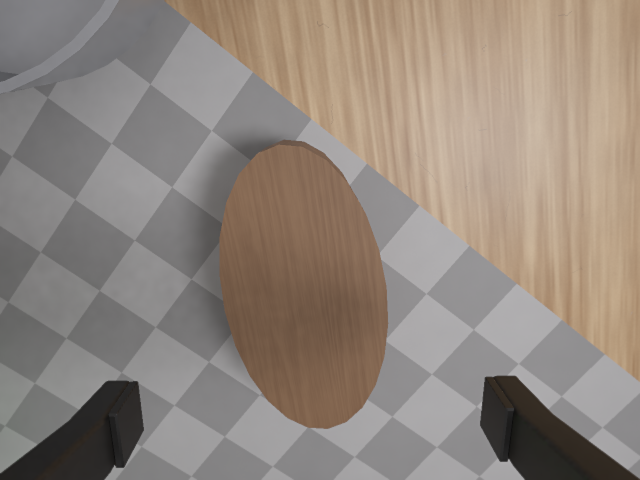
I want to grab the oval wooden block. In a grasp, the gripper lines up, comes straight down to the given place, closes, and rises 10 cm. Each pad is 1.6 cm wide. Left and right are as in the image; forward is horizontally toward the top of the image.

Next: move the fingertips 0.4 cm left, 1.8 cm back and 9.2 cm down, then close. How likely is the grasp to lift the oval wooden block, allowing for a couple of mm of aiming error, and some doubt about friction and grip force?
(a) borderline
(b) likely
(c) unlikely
b

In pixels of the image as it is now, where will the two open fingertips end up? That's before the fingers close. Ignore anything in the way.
(203, 323) and (404, 321)

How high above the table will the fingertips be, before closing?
1.9 cm

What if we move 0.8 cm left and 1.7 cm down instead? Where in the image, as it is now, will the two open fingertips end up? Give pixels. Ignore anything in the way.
(136, 374) and (440, 370)

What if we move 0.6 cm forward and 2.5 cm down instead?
(165, 344) and (457, 340)
